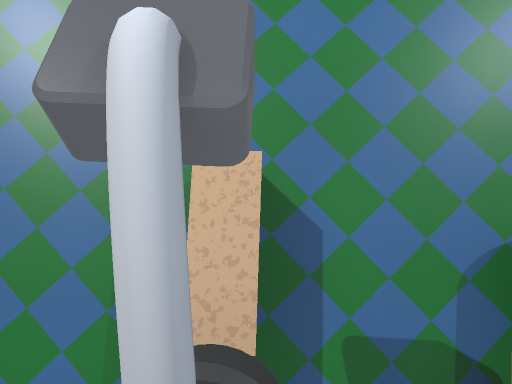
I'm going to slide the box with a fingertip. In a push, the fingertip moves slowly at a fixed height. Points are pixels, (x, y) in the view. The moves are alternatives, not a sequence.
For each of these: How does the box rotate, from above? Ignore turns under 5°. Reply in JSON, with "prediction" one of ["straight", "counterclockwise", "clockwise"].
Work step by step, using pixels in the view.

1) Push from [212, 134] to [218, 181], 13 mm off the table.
Center of mass: [226, 250]
The line of the push goes through the center of mass.
That leaves almost no lever to turn it.
Answer: {"prediction": "straight"}

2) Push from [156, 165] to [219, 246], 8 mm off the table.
Center of mass: [226, 250]
Looking along the push, its line passes 1 mm right of the center of mass.
The fingertip meets that side 49° from head-on, so it slides along it, and the force ends up left of the center of mass.
That turns it clockwise.
Answer: {"prediction": "clockwise"}
